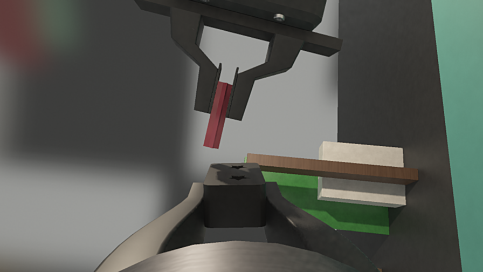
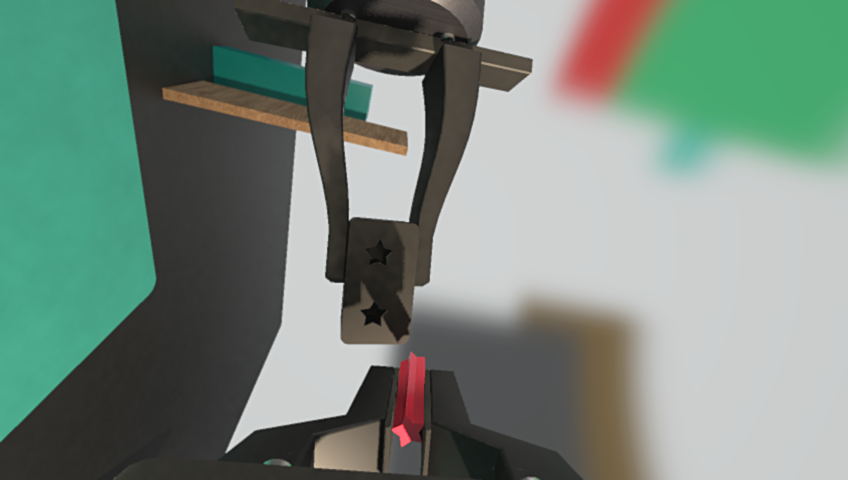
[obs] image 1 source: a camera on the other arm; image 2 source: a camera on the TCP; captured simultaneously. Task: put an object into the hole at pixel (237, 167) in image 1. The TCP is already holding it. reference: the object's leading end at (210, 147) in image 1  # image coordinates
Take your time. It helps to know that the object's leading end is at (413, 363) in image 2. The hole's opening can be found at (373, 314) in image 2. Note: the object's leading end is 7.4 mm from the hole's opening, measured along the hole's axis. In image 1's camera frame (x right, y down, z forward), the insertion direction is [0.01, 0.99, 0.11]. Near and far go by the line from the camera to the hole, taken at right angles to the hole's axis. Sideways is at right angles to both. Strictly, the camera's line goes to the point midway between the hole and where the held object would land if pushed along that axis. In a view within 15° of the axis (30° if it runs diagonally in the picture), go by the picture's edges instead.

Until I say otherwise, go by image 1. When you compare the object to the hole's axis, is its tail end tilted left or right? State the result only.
Right
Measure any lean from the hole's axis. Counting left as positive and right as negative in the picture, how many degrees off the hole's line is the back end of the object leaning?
-14°
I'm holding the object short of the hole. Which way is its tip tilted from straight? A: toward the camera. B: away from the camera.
A
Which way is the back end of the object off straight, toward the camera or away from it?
Away from the camera, by 3°.
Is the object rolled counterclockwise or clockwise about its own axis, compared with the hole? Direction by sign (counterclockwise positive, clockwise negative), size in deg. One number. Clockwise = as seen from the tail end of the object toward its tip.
18
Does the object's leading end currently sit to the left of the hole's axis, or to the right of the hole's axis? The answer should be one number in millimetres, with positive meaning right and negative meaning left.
-13
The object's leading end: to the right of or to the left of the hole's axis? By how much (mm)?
13 mm left
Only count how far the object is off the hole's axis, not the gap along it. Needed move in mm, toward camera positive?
14 mm
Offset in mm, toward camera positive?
-14 mm
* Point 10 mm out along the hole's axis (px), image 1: (237, 145)
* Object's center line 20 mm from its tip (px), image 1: (219, 107)
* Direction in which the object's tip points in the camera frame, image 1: [-0.23, 0.97, 0.04]
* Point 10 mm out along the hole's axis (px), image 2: (376, 324)
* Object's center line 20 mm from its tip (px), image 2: (411, 399)
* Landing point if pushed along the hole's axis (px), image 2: (409, 353)
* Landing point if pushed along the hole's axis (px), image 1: (210, 162)
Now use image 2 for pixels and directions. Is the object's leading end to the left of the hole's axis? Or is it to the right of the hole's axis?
Right
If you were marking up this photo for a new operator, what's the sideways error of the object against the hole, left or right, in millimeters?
Right, 6 mm
